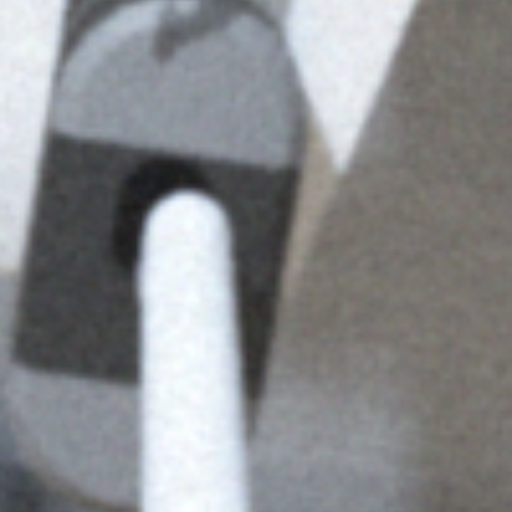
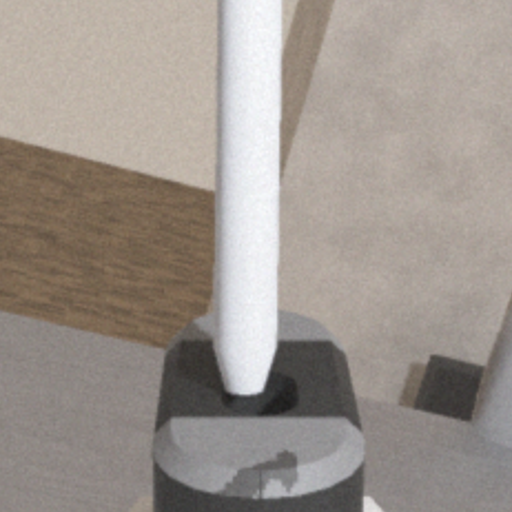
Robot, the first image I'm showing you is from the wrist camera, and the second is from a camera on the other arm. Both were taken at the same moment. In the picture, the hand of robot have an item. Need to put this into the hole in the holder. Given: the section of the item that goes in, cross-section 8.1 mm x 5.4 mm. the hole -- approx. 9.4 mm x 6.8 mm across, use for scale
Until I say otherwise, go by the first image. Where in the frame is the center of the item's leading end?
(184, 227)
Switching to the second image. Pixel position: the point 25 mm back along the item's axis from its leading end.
(247, 102)
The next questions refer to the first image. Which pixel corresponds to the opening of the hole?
(163, 222)
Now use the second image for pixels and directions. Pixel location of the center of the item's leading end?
(244, 386)
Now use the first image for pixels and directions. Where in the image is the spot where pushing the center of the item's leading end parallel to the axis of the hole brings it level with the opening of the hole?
(183, 225)
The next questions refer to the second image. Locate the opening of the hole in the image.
(260, 392)
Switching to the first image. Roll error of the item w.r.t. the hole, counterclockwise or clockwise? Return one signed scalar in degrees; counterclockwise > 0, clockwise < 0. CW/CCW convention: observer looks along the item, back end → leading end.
1
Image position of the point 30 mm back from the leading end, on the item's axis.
(193, 433)
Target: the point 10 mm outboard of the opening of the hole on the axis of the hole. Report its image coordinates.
(170, 260)
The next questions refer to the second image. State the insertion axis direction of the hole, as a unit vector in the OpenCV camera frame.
[-0.01, 0.97, 0.25]
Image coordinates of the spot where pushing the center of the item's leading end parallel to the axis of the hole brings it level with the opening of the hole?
(244, 392)
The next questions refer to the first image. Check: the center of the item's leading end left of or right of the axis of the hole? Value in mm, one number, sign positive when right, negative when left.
1.4
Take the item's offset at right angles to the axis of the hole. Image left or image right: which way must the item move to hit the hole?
Image left
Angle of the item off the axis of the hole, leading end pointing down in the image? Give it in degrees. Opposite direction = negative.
-9
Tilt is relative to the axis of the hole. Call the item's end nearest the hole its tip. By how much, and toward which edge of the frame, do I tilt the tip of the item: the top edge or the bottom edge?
9° toward the bottom edge
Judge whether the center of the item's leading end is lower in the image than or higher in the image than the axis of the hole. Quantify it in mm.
Lower, 0.2 mm
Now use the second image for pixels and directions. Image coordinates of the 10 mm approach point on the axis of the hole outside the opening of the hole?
(260, 285)
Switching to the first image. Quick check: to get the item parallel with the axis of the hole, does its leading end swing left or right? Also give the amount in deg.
Left, 2°
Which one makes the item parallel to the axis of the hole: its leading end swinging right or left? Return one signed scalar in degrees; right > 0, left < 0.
-2
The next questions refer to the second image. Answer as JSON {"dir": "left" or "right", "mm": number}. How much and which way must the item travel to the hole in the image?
{"dir": "right", "mm": 1.4}
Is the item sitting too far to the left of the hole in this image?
Yes
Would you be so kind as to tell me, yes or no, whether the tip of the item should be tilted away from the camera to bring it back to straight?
Yes
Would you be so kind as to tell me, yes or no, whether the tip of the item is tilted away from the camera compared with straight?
No
